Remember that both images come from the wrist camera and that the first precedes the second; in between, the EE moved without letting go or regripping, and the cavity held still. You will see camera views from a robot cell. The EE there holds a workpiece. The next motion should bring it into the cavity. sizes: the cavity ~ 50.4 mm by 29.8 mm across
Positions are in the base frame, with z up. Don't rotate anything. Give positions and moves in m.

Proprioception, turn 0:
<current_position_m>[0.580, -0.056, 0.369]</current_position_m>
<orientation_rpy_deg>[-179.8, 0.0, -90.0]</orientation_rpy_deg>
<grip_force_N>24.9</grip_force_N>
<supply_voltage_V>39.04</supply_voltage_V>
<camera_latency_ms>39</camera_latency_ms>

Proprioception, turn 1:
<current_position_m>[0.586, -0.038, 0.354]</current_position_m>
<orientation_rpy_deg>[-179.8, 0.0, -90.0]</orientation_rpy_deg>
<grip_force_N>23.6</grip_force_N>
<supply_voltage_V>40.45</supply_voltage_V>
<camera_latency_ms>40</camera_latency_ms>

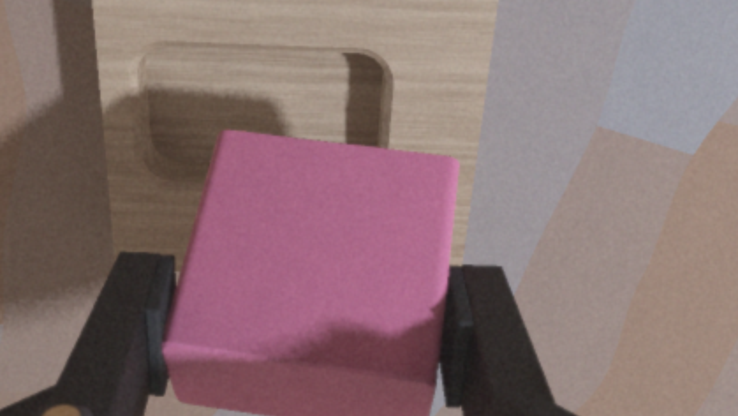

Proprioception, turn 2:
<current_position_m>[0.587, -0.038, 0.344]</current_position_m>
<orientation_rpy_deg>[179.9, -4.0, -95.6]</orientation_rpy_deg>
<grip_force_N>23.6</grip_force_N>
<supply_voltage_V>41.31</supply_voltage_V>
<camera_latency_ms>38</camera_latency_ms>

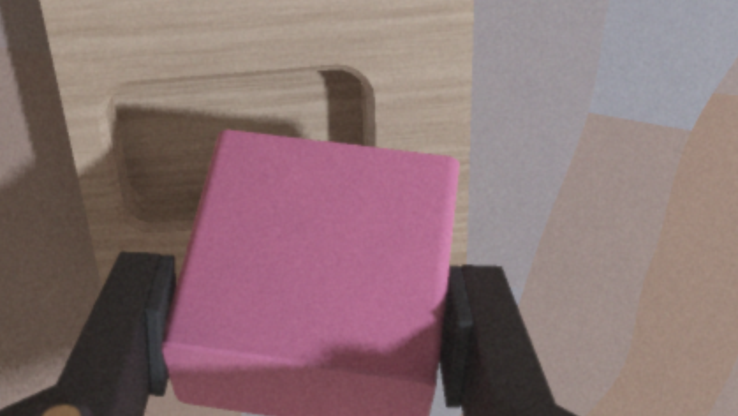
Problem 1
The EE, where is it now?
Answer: [0.587, -0.038, 0.344]
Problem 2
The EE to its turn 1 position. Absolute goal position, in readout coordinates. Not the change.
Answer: [0.586, -0.038, 0.354]
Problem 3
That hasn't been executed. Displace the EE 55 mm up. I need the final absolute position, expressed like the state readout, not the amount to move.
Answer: [0.587, -0.038, 0.399]
